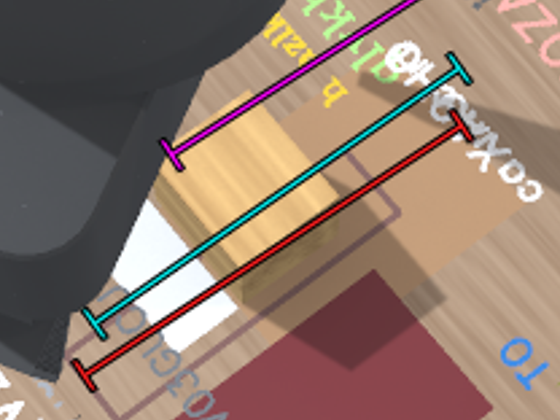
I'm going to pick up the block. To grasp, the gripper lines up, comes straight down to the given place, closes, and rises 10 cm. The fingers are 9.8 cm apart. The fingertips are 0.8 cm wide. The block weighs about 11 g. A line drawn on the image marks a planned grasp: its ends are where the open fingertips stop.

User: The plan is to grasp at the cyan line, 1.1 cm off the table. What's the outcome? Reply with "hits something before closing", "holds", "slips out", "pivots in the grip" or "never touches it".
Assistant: holds
